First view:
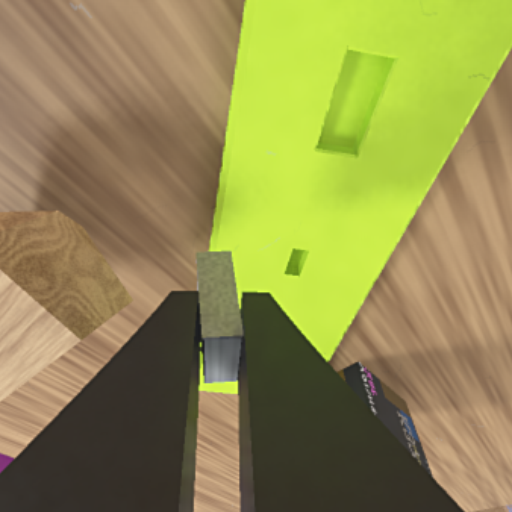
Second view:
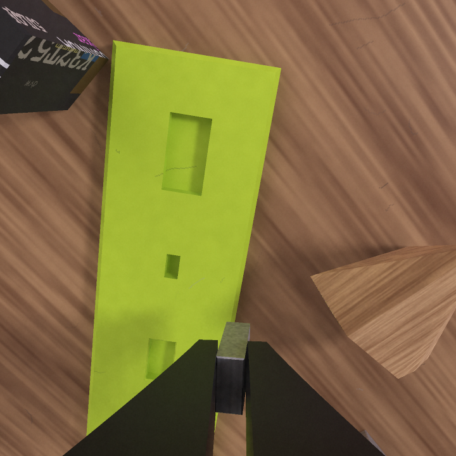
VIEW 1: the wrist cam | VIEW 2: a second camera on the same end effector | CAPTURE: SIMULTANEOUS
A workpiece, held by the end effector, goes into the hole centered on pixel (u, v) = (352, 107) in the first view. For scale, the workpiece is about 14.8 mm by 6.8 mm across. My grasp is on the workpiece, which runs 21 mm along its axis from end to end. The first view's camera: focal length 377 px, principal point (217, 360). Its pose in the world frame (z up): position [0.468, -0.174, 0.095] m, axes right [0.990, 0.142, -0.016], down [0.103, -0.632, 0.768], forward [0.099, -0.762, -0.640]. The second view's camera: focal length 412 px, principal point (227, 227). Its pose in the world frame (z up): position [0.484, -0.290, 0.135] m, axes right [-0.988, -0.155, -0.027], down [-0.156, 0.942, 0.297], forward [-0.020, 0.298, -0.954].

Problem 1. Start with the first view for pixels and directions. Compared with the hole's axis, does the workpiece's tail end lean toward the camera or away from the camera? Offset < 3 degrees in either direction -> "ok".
away
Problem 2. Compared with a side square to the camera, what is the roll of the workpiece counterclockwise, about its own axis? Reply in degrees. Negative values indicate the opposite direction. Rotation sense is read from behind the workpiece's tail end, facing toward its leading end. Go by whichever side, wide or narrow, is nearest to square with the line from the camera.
-4
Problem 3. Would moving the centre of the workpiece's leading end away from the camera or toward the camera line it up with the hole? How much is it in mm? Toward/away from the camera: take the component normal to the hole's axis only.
toward, 14.0 mm
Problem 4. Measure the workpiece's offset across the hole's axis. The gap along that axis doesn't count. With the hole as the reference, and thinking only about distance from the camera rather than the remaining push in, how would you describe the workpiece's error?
Further from the camera than the target
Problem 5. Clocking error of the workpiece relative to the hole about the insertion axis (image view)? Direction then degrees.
CCW 8 deg
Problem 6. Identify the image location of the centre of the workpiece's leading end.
(213, 278)
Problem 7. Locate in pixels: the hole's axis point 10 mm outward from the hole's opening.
(364, 126)
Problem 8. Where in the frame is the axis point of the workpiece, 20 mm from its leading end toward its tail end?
(221, 358)
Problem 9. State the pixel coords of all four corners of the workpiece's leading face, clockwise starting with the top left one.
(195, 251), (231, 249), (228, 301), (198, 302)
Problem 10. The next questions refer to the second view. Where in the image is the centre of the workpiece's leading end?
(237, 346)
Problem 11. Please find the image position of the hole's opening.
(160, 361)
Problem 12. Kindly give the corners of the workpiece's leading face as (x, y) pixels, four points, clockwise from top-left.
(226, 321), (250, 322), (248, 370), (225, 368)
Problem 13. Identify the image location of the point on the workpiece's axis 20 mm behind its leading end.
(229, 384)
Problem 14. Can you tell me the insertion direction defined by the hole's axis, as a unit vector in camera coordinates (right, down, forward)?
[0.03, -0.30, 0.95]
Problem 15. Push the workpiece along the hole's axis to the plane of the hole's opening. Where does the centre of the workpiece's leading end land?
(237, 305)
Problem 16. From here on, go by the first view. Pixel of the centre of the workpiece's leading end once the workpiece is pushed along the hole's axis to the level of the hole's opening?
(215, 216)
